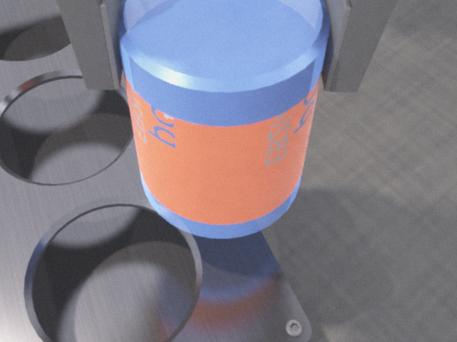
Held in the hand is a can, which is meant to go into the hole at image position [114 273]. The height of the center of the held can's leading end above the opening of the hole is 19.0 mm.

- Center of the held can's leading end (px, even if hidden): x=220, y=170
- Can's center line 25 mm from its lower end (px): x=221, y=123
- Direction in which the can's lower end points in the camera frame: [0.01, 0.67, 0.74]
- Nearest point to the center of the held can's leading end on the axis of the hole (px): x=106, y=248
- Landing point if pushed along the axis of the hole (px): x=219, y=198
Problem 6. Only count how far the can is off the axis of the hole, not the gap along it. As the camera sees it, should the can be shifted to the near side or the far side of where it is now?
the near side
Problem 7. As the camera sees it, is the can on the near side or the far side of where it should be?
the far side
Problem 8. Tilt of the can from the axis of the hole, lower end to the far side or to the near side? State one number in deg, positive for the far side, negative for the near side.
-3
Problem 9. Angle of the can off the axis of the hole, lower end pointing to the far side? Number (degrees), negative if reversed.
-3
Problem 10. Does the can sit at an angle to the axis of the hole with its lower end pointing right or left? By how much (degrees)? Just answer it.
1 deg right
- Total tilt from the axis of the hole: 3 deg
